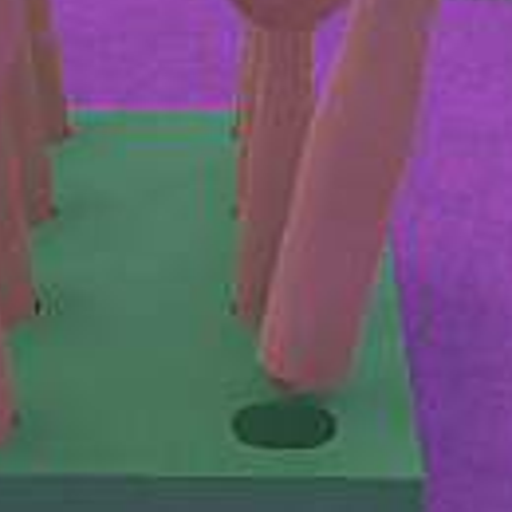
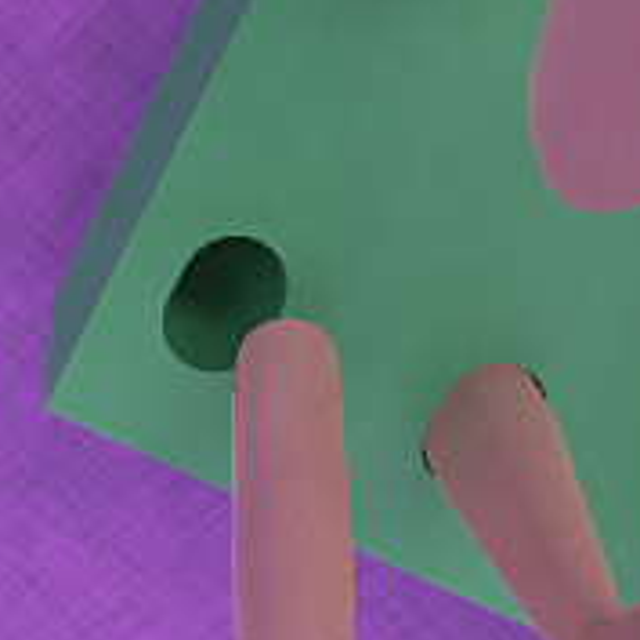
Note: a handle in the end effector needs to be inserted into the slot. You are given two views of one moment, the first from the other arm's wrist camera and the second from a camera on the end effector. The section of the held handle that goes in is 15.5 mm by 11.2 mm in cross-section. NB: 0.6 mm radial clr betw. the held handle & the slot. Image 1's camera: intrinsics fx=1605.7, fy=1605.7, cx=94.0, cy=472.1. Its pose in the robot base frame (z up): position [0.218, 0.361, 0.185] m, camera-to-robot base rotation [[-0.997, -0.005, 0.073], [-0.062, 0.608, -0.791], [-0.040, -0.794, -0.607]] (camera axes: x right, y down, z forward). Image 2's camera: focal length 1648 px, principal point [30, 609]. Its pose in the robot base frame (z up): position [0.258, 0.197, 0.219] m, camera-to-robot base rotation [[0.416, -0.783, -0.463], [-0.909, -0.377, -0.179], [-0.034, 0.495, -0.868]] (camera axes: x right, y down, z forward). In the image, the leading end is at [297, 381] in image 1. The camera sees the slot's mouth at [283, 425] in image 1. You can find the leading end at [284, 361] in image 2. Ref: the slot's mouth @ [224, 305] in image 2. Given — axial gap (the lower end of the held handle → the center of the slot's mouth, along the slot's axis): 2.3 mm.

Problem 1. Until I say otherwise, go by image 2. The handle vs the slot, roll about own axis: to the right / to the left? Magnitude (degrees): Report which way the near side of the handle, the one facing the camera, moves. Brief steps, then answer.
Across its leading end, its midline runs from [255, 360] to [314, 362]
Matched to the slot, that would run from [258, 349] to [310, 373]
So it's rolled about 25° to the left
Final answer: 25 degrees left
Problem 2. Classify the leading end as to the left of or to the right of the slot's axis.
right
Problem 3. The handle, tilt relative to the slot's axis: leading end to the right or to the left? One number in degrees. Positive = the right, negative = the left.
6
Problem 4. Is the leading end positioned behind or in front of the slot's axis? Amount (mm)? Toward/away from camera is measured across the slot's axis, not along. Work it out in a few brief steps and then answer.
Image 2: leading end at [284, 361], slot at [224, 305]
Image 1: leading end at [297, 381], slot at [283, 425]
Let g be the gap along the axis, d the offset away from image 2's camera, and s the offset to the right in image 2
s ≈ 5.1 mm
In image 2 it looks 7.7 mm out along the axis: 0.34 g + 0.94 d - 0.04 s = 7.7
In image 1 it looks 7.1 mm out along the axis: 0.81 g + 0.41 d + 0.42 s = 7.1
Solving: g = 2.3 mm, d = 7.6 mm
Final answer: 7.6 mm behind
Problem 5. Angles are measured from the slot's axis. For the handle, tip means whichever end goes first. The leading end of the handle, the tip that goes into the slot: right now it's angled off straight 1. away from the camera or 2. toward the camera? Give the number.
2
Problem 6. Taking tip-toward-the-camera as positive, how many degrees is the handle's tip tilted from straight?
8 degrees
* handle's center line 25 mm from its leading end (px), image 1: [332, 244]
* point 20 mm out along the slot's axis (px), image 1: [287, 315]
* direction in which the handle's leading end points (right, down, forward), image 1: [-0.14, 0.78, 0.60]
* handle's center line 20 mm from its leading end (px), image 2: [287, 459]
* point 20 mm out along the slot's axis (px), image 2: [237, 370]
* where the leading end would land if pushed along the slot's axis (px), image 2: [282, 354]
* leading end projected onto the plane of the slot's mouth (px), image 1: [296, 393]
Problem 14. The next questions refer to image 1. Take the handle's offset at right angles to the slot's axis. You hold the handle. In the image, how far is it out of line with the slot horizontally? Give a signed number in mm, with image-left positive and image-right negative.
-1.8 mm
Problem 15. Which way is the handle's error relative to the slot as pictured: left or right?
Right
